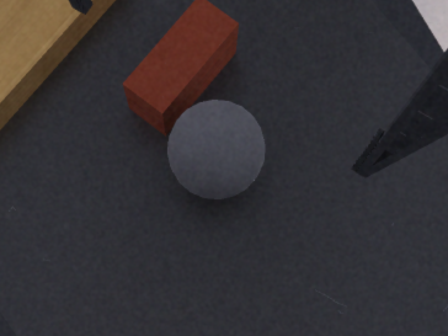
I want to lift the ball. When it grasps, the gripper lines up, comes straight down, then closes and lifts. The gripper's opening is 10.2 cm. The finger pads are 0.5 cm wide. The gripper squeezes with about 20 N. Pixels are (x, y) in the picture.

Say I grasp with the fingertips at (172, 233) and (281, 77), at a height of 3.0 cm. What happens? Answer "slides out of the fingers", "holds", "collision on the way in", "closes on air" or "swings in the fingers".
holds
